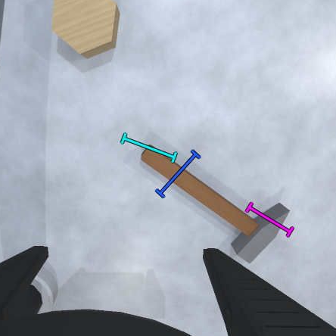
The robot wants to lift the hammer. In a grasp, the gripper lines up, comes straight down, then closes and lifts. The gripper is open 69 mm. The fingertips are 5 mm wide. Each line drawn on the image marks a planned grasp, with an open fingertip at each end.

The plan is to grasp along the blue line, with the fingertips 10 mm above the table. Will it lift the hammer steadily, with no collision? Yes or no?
No
